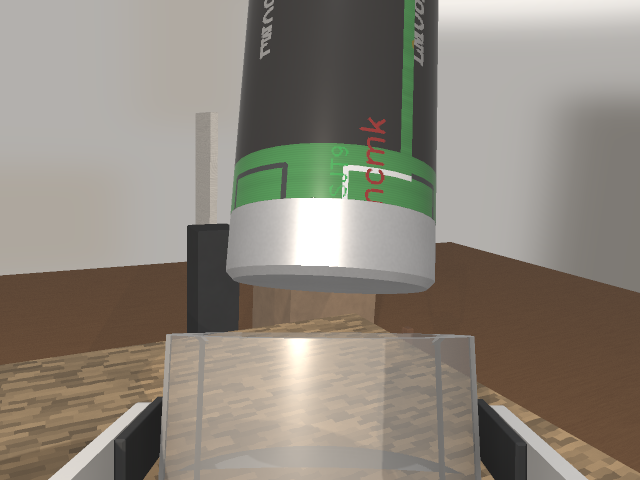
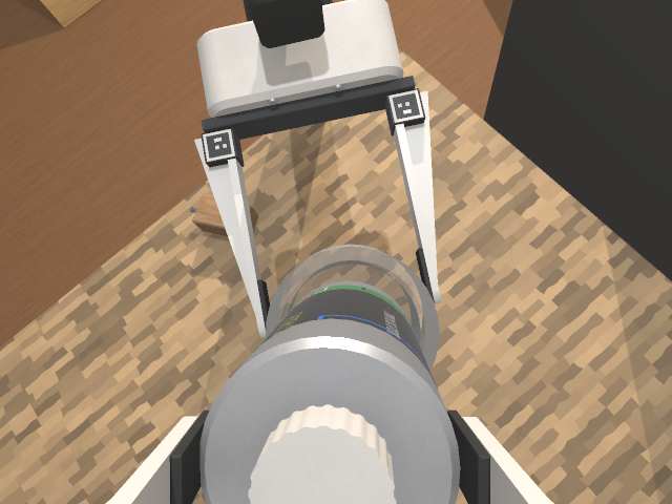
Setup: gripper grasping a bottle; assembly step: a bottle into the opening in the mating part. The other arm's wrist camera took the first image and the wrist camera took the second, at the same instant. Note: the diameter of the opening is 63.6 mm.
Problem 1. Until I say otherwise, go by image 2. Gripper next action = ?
Tilt the bottle's rear end 3° right, pivoting on its leading end. Move the bottle 2 mm right and 3 mm up in the image. Then slide it straight in.
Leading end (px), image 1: (329, 285)
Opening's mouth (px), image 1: (319, 334)
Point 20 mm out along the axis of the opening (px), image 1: (319, 261)
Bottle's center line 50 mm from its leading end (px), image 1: (337, 118)
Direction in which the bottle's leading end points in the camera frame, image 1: [-0.05, 0.98, -0.18]
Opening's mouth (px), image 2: (352, 333)
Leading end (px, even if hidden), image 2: (347, 346)
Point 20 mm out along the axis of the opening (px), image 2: (352, 341)
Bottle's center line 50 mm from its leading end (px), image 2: (342, 378)
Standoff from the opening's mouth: 13 mm
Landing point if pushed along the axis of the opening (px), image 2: (347, 340)
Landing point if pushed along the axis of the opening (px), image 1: (329, 334)

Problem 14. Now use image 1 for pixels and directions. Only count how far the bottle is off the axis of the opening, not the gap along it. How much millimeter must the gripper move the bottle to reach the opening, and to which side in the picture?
3 mm to the left

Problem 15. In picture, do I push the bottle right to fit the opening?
No
